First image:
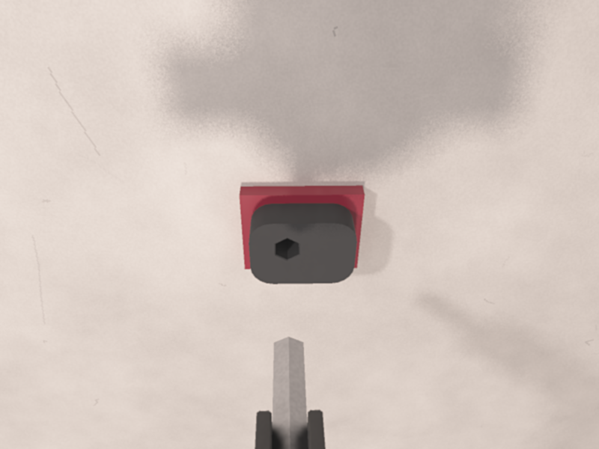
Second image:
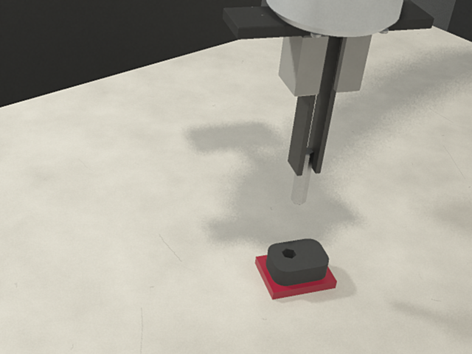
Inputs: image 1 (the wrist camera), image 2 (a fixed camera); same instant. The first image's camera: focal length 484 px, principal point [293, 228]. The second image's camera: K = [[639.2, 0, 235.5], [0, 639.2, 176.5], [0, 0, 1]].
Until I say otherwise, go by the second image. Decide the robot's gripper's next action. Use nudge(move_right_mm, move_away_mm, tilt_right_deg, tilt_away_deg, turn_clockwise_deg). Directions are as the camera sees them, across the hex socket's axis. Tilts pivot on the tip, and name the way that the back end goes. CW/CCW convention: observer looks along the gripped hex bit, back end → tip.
nudge(0.0, 0.0, 0, 0, 0)

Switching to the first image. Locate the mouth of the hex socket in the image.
[287, 249]

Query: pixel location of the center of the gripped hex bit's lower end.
[288, 346]

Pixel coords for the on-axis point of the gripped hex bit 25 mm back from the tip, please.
[289, 433]

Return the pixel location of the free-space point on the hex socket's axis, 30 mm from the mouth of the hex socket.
[288, 314]

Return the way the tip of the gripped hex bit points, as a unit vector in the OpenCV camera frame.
[-0.02, -0.58, 0.82]

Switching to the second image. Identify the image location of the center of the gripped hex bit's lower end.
[298, 200]

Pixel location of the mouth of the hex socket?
[289, 253]

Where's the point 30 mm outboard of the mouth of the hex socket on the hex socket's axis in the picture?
[295, 216]

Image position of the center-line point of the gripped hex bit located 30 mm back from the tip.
[305, 158]

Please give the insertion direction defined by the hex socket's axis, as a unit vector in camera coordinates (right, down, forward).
[-0.08, 0.81, 0.58]

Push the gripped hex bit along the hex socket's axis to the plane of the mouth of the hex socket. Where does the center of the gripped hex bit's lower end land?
[289, 253]

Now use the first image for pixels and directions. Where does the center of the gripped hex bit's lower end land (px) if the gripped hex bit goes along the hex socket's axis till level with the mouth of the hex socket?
[287, 249]

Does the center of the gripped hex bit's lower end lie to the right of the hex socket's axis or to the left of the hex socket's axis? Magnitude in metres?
0.000 m

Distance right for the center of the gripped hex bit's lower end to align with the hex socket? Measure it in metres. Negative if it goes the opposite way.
0.000
